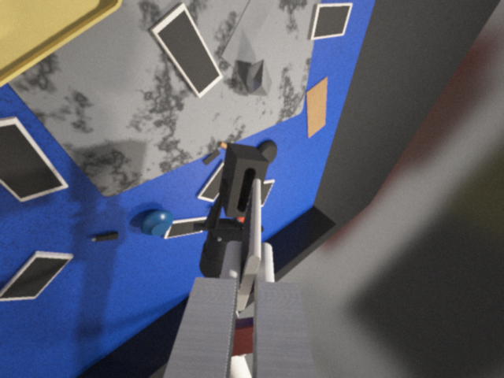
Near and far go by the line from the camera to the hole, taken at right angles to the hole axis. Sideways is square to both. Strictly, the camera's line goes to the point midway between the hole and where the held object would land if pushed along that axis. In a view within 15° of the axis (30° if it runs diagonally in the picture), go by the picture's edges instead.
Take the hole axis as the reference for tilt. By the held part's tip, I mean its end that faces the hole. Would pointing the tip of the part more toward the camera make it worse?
No

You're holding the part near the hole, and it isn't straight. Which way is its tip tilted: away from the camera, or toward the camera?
away

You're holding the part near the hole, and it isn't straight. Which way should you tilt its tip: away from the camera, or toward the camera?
toward

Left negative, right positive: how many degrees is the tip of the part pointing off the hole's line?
16°

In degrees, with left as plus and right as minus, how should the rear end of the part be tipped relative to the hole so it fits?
-16°

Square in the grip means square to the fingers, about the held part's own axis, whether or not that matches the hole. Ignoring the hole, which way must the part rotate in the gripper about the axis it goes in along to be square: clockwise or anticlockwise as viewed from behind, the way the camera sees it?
anticlockwise

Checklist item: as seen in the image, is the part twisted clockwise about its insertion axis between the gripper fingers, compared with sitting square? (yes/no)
Yes
